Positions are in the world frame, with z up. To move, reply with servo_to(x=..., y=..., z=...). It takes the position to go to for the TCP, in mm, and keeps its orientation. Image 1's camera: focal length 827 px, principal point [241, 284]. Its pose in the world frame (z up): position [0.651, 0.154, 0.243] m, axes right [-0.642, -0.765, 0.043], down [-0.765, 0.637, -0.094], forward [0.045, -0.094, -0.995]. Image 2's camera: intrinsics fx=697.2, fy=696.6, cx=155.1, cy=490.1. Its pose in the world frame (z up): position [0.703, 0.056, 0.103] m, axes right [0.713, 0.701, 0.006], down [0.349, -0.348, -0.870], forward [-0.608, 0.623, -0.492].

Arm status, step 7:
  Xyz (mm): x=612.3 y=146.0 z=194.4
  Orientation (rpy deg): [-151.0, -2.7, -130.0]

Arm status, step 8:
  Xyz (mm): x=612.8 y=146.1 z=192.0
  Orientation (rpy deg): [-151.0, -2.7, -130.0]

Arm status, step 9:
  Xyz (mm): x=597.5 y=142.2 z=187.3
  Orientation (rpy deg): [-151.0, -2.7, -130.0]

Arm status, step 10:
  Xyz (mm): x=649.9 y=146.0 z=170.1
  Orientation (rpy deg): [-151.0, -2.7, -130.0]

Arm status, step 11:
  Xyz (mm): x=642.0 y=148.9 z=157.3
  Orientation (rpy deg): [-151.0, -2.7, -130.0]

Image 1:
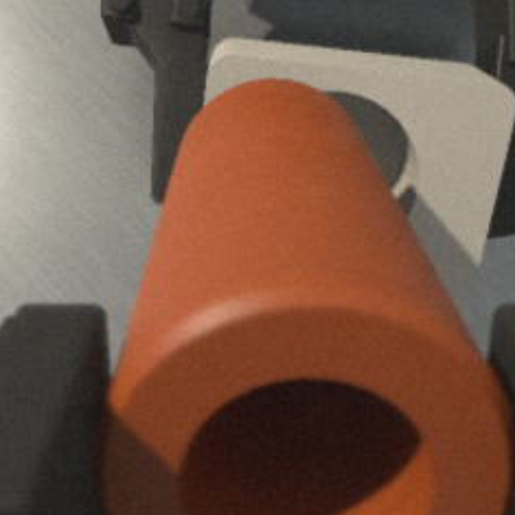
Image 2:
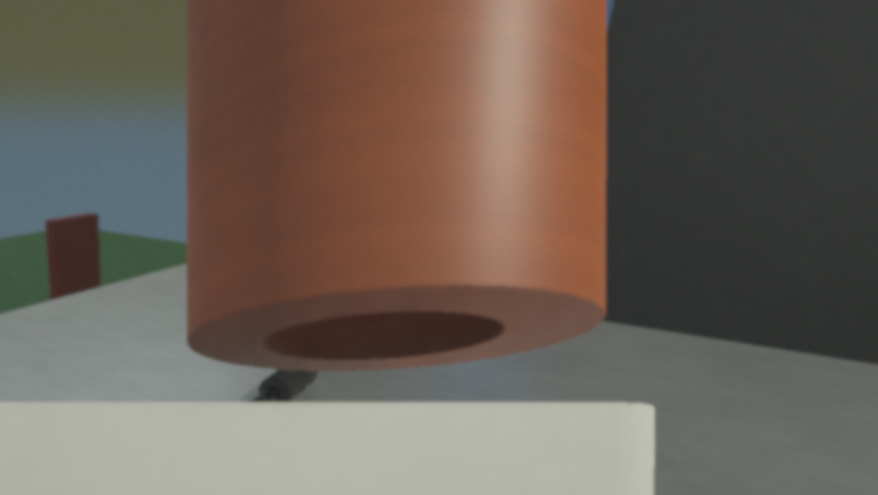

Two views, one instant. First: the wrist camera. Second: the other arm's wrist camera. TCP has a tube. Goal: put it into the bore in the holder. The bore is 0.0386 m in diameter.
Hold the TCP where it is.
servo_to(x=642.0, y=148.9, z=157.3)
